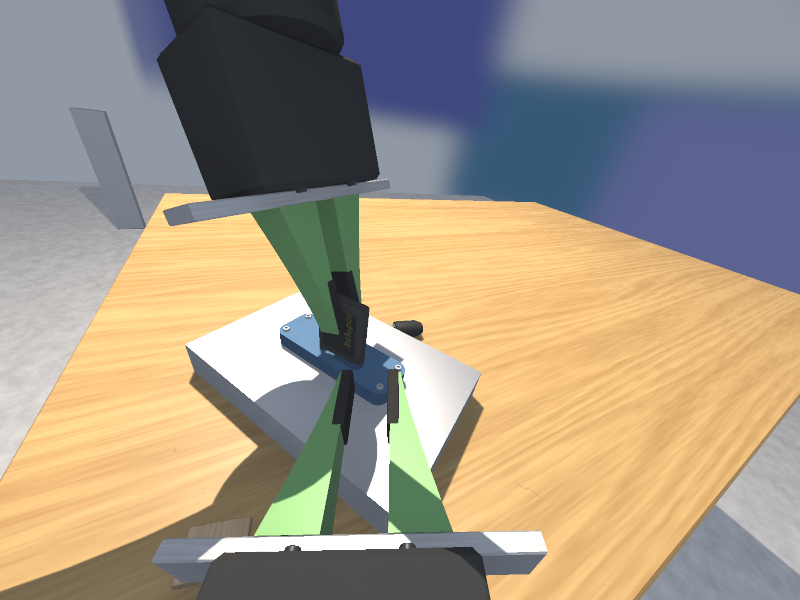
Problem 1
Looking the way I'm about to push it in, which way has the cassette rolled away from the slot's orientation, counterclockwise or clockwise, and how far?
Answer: Counterclockwise, 5°.

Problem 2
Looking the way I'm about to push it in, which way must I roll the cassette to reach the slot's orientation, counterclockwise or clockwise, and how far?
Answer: Clockwise, 5°.

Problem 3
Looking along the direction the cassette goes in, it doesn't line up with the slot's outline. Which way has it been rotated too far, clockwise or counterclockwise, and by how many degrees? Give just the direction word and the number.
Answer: counterclockwise 5

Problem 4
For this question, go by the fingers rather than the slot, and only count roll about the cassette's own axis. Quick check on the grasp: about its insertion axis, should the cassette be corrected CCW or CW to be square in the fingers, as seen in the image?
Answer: CW

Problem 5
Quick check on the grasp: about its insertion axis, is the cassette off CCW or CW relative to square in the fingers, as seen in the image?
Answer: CCW

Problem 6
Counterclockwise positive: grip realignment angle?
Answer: -4°
